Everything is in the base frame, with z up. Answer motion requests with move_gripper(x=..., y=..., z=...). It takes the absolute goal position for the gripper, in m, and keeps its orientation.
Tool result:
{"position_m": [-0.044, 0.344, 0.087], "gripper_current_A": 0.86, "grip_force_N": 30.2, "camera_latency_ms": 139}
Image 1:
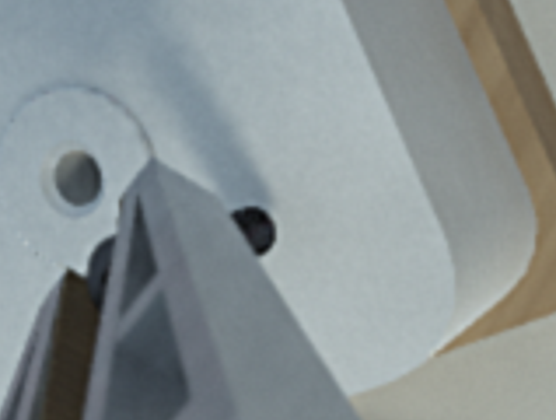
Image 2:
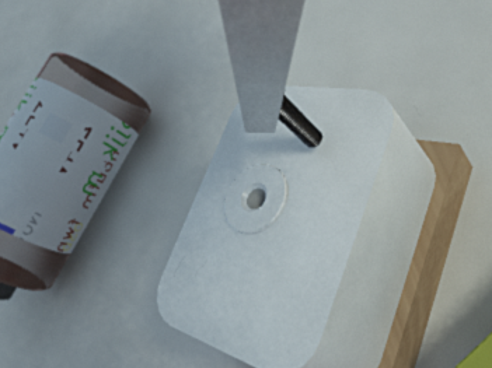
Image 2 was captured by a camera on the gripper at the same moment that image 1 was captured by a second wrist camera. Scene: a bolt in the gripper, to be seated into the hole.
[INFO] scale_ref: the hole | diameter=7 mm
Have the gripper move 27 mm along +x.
move_gripper(x=-0.017, y=0.344, z=0.087)

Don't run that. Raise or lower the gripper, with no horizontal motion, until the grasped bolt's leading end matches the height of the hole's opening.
move_gripper(x=-0.044, y=0.344, z=0.085)

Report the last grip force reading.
30.2 N
